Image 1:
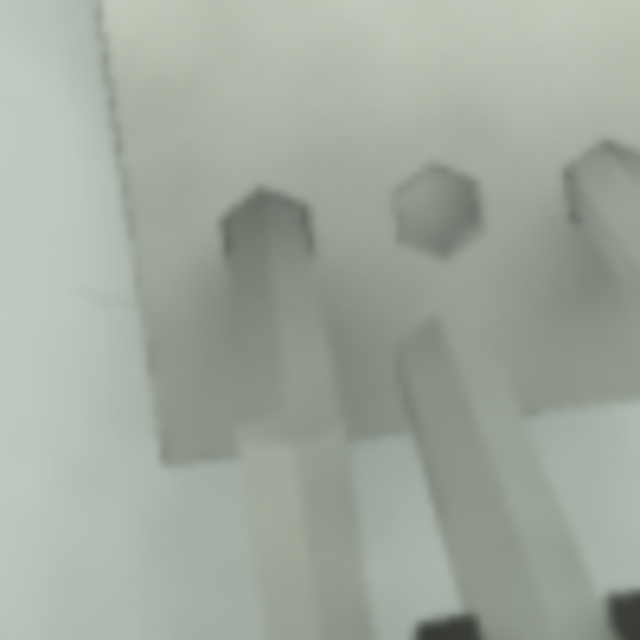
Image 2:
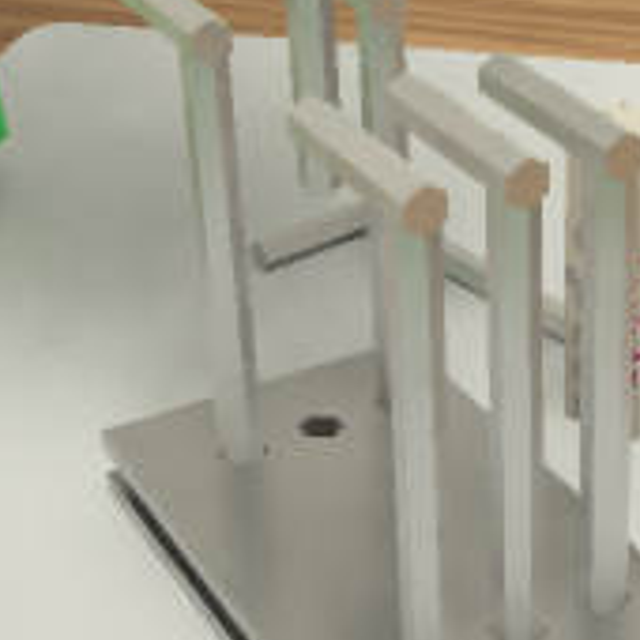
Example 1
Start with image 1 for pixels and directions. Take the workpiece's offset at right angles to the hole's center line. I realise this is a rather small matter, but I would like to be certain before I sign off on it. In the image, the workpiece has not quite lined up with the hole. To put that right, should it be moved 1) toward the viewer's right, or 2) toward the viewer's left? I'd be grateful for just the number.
1
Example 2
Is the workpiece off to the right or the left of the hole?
It's off to the left.
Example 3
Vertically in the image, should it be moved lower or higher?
Higher
